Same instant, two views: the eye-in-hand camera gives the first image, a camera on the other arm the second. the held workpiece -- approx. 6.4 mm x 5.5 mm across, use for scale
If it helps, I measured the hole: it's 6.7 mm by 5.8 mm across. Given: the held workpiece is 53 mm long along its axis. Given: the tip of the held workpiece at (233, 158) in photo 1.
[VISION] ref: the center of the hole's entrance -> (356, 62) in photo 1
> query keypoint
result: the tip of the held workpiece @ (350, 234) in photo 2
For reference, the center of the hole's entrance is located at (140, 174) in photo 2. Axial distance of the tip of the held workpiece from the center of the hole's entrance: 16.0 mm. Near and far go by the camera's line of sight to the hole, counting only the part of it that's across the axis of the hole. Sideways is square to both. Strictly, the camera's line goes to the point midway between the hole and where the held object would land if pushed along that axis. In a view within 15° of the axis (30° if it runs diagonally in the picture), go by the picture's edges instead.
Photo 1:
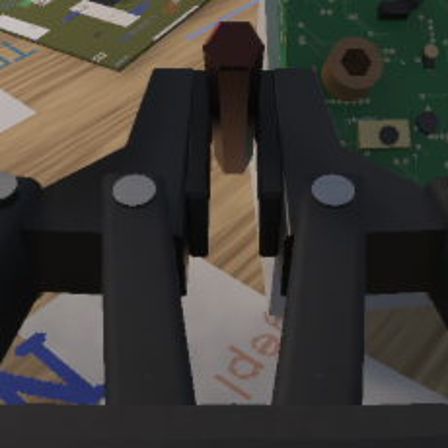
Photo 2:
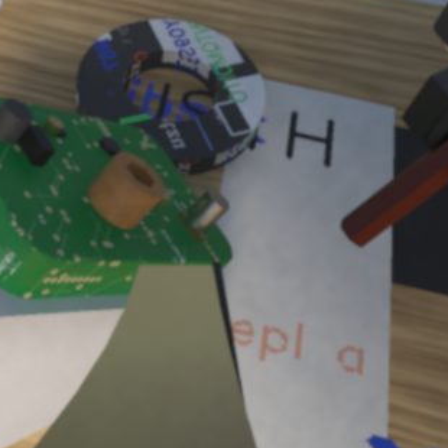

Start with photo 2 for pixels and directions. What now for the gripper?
Swing the held workpiece's back end 4° toward the top of the picture, pivoting on its leading end. Move the held workpiece 33.9 mm toward the top of the picture and 10.6 mm to the near side. Then push it straight in.
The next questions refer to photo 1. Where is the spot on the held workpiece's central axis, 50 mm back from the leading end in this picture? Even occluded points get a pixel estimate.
(233, 53)
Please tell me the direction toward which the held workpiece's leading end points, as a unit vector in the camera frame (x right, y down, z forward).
[0.00, 0.37, 0.93]
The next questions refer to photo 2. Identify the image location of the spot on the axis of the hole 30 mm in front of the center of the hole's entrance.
(252, 51)
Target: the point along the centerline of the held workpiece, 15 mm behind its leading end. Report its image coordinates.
(417, 182)
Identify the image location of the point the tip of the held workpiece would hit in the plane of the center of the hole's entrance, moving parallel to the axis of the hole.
(288, 289)
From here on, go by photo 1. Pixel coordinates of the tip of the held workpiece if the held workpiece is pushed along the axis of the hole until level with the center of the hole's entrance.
(228, 176)
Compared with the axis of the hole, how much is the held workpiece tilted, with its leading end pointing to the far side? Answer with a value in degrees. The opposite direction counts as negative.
+2
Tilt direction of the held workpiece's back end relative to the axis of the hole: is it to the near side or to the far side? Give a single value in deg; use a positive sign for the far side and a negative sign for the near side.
-2
